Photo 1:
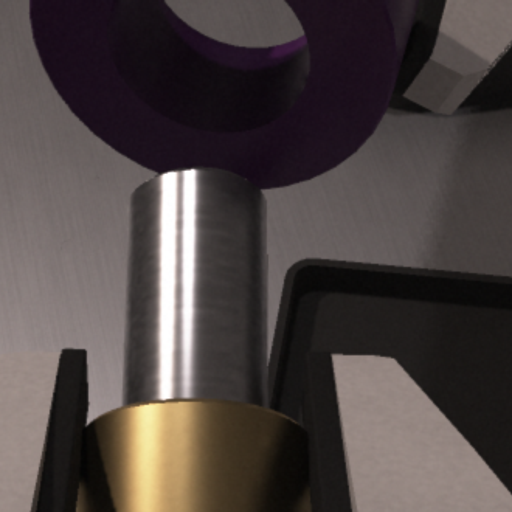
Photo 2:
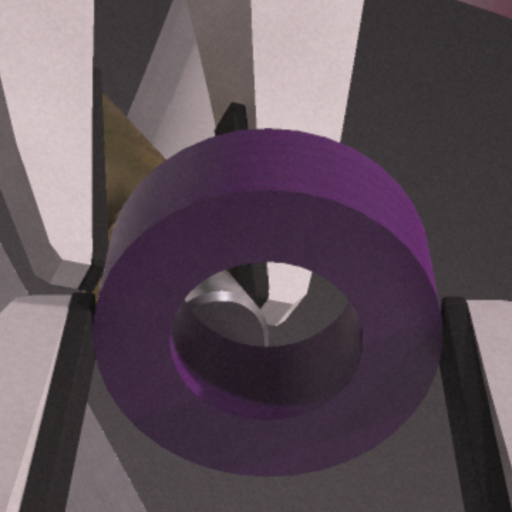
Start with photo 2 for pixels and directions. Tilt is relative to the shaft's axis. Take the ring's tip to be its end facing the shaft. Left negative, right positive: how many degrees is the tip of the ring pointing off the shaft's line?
19°
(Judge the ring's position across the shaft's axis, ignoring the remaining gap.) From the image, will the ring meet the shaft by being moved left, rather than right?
Yes
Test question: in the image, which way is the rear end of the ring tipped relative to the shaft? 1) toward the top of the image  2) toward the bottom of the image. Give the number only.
2
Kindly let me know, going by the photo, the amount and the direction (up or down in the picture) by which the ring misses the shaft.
Up, 11.8 mm
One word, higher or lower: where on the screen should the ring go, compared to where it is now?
lower
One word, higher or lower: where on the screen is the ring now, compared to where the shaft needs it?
higher
